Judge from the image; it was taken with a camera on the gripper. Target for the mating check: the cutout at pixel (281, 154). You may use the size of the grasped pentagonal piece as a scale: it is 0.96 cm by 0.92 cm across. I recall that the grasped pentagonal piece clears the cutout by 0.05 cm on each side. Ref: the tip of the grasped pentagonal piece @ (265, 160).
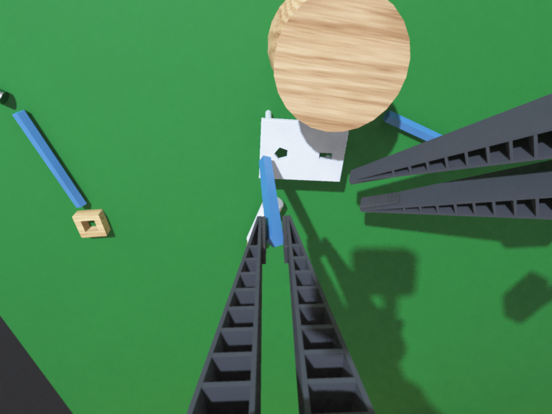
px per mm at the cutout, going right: 1.3
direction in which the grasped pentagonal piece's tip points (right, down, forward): [-0.09, -0.59, 0.80]
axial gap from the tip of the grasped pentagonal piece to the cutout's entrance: 7.3 mm
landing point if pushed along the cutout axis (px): (265, 156)
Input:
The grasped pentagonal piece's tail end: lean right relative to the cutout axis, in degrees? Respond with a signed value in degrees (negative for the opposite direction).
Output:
3
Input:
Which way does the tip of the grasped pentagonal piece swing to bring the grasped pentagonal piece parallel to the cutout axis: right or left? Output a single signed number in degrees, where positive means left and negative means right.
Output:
-3
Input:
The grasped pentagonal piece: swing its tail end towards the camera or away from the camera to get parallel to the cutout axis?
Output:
towards
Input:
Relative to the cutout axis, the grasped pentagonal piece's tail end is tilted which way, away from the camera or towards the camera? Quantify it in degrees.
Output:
4 degrees away
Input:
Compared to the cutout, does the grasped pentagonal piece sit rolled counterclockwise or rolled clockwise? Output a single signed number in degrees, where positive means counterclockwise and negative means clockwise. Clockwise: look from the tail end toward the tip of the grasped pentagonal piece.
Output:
5
